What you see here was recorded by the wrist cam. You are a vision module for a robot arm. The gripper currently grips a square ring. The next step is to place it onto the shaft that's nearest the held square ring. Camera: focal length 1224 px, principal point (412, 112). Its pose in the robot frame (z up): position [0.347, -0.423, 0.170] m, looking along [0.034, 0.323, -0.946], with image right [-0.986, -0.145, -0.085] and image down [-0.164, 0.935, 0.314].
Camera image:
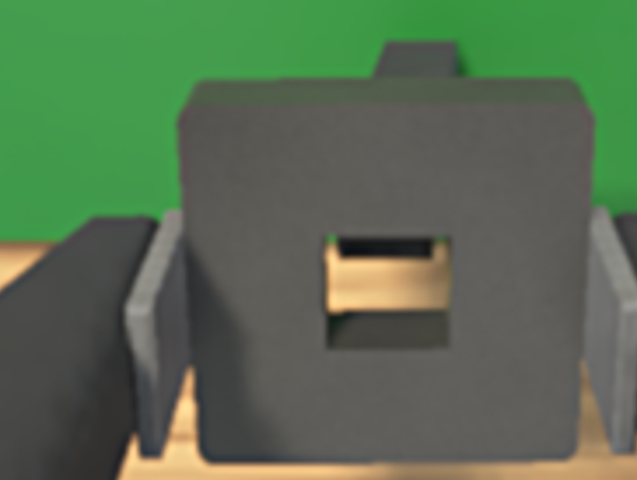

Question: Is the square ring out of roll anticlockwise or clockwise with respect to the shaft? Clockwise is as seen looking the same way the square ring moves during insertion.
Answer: clockwise
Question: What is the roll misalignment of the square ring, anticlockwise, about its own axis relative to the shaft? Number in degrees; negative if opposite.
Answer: -2
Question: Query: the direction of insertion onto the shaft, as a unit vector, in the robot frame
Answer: [0.00, 0.00, -1.00]
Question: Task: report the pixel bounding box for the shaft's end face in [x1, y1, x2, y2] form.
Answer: [340, 183, 422, 256]
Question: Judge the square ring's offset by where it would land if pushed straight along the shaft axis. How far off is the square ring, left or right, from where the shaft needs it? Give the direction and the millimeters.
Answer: 1 mm right
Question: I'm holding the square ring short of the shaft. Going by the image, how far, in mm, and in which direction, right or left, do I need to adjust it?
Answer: 1 mm, left
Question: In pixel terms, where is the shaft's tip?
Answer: (381, 220)
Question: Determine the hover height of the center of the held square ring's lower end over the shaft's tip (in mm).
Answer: 2 mm
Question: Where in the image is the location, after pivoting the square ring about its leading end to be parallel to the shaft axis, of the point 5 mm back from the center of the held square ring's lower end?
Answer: (381, 278)
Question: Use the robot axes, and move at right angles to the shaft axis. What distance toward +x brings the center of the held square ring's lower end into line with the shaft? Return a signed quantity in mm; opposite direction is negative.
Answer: 1
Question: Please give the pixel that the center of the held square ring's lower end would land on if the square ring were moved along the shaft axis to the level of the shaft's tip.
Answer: (389, 246)
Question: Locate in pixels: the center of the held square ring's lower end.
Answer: (387, 255)
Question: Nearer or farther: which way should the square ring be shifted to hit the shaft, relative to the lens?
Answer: Nearer
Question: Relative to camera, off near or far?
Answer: Far
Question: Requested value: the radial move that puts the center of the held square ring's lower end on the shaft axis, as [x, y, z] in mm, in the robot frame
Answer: [1.2, -2.6, 0.0]
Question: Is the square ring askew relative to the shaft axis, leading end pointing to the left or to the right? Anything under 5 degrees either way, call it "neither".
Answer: left
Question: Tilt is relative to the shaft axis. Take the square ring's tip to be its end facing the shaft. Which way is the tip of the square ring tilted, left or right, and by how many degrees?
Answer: Left, 6 degrees
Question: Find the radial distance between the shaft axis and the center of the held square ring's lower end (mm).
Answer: 3 mm
